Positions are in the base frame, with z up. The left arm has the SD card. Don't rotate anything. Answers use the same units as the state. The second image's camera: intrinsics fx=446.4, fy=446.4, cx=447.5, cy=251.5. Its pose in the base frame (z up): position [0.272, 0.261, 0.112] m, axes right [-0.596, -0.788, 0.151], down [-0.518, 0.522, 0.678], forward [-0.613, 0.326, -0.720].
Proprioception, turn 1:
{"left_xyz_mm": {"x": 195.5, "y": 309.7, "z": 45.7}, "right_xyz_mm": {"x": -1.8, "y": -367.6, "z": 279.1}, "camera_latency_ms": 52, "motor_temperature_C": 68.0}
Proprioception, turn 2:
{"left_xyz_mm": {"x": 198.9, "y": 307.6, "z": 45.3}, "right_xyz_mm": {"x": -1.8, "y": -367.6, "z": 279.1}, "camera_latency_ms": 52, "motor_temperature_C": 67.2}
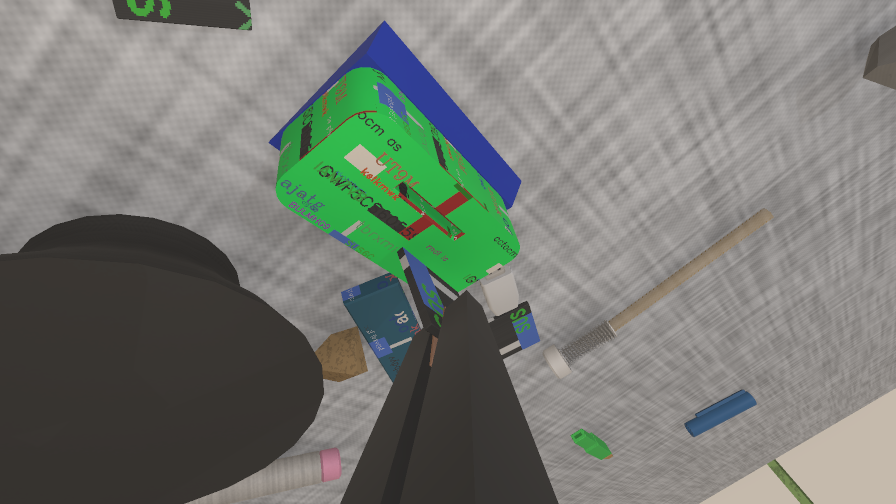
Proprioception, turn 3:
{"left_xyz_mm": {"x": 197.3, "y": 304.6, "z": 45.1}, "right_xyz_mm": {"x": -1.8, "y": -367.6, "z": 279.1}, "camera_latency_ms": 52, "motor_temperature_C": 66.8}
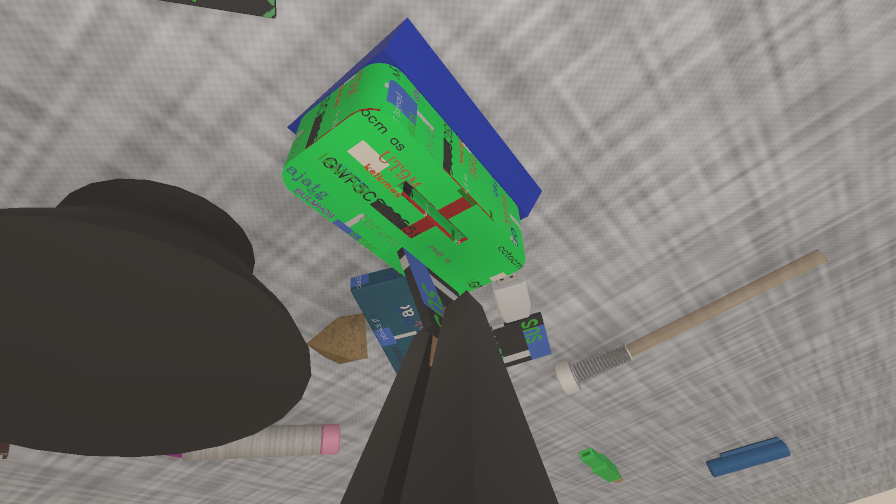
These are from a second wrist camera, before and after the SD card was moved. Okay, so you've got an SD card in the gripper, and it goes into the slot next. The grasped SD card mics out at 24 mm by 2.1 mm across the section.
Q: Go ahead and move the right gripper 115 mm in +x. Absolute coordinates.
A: {"x": 113.2, "y": -367.6, "z": 279.1}
